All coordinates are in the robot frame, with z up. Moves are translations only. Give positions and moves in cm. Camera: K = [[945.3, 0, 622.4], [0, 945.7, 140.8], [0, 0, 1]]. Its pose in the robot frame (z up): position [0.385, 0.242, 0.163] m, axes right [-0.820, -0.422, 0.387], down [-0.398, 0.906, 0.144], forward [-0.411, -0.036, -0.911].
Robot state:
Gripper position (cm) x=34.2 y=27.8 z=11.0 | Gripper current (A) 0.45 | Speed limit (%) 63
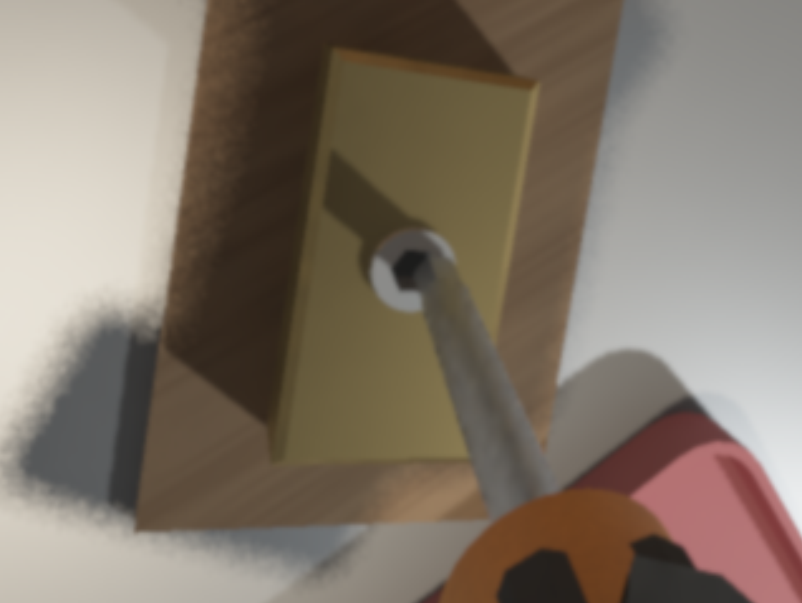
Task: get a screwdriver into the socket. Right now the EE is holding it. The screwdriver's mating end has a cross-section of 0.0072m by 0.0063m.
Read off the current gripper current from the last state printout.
0.45 A

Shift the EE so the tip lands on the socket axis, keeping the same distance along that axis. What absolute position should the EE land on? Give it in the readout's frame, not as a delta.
x=34.5 y=27.9 z=11.0

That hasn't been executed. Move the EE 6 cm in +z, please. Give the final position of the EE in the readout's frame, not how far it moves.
x=34.2 y=27.8 z=17.0
